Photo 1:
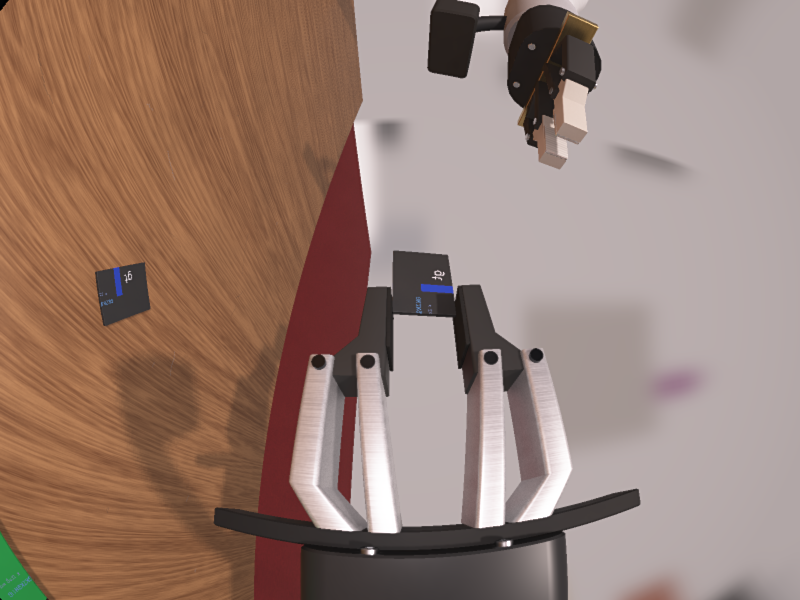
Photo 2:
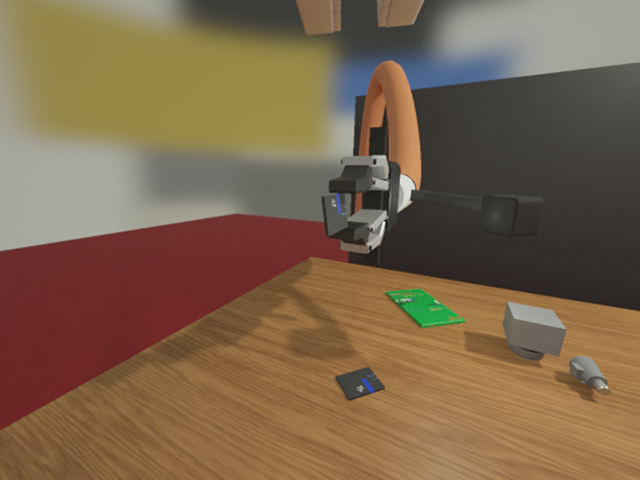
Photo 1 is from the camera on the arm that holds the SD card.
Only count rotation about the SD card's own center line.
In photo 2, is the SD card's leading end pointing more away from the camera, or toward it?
Toward

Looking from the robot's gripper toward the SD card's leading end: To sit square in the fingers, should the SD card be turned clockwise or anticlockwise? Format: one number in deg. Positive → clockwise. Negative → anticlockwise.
-8

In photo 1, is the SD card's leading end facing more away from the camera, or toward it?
Away
